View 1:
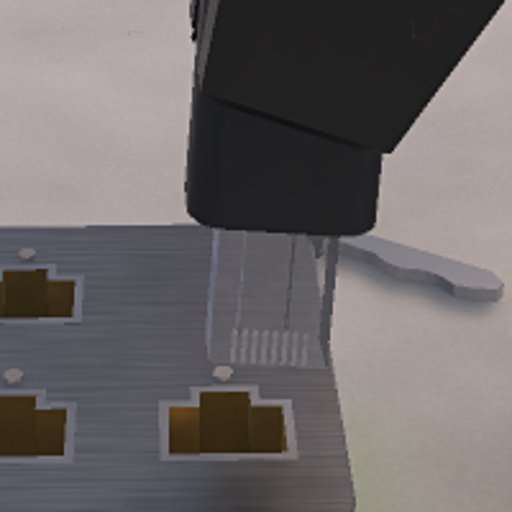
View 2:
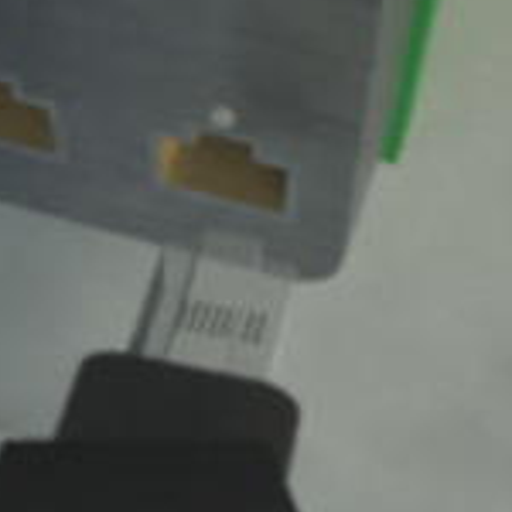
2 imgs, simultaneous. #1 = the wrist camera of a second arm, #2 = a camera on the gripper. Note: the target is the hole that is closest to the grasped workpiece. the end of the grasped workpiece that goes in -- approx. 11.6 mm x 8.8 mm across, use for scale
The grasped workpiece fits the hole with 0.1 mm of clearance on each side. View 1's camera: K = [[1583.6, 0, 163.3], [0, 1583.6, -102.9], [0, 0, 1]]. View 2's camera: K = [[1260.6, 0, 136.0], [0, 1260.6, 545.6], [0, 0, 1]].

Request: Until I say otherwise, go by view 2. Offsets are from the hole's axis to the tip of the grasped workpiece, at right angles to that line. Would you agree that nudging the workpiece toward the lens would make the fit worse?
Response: Yes
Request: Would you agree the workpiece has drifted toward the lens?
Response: Yes
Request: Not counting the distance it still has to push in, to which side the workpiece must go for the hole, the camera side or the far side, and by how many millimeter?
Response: To the far side, 0.6 mm.
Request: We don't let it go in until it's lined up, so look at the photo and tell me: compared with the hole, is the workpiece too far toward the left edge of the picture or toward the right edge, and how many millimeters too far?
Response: Toward the right edge, 3.6 mm
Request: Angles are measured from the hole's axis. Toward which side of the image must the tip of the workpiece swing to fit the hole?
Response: Right
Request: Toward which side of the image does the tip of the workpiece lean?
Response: Left
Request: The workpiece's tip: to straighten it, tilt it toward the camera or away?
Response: Toward, by 13.4°.
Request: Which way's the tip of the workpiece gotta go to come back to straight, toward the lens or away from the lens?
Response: Toward
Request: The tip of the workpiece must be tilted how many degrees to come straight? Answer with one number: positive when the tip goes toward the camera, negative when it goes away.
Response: +13.4°
